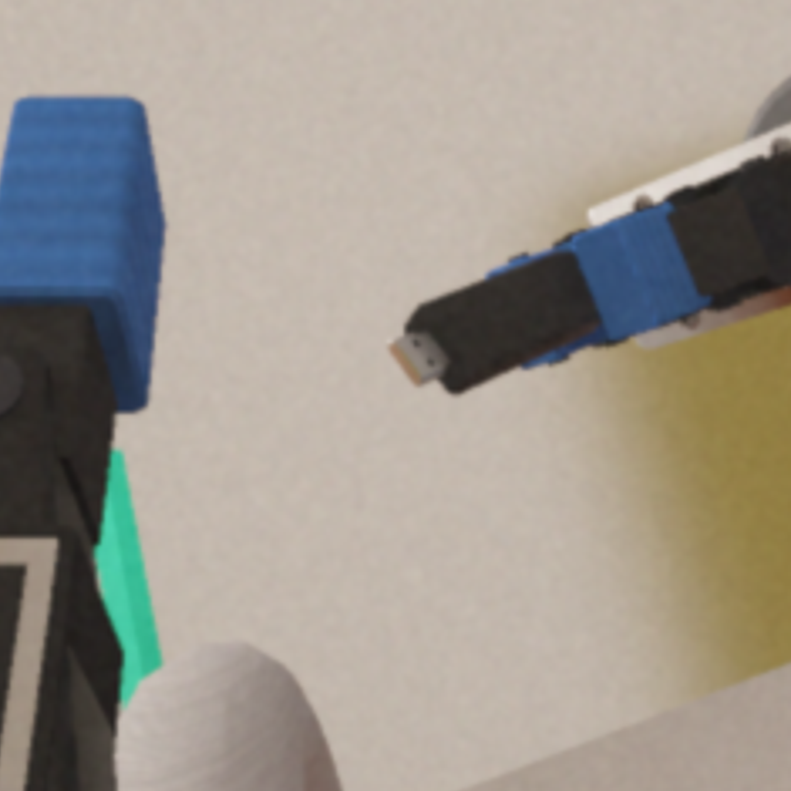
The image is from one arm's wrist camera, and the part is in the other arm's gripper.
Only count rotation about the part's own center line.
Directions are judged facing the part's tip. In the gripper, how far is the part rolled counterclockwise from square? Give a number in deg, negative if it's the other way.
23
